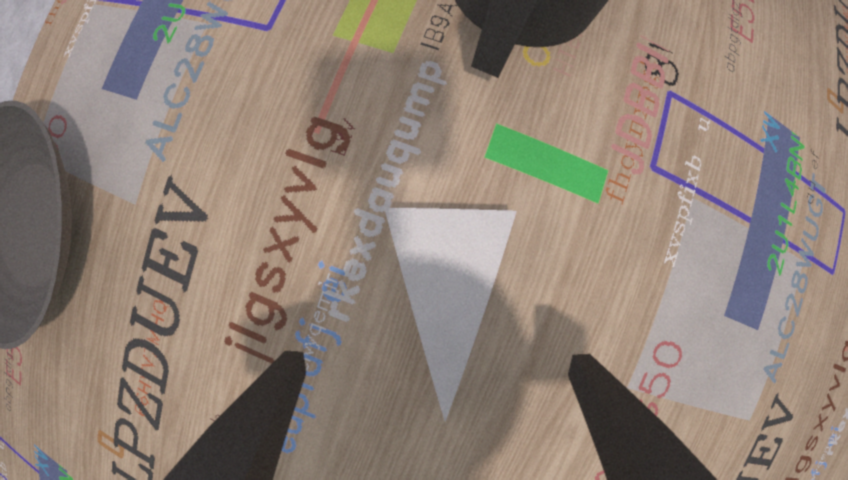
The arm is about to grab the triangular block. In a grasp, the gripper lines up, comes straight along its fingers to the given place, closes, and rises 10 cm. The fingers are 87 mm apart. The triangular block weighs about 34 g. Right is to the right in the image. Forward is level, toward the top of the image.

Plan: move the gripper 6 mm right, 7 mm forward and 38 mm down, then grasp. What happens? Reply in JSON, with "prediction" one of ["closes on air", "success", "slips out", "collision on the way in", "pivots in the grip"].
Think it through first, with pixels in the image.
Open fingertips: (341, 319) and (553, 321)
Their height above the table: 12 mm
Way in: clear.
The fingers overlap it by 7 mm from their tips.
Width at the pads: 26 mm
Once gripped, the pads press on it about 15° from head-on.
Weight: about 34 g
Center of mass: (448, 281)
The pads can hold that.
Answer: {"prediction": "success"}

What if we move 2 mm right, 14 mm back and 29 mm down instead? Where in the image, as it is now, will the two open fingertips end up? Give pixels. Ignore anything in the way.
(331, 375) and (549, 377)

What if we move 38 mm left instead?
(203, 353) and (457, 368)

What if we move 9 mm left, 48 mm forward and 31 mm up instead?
(235, 207) and (582, 213)
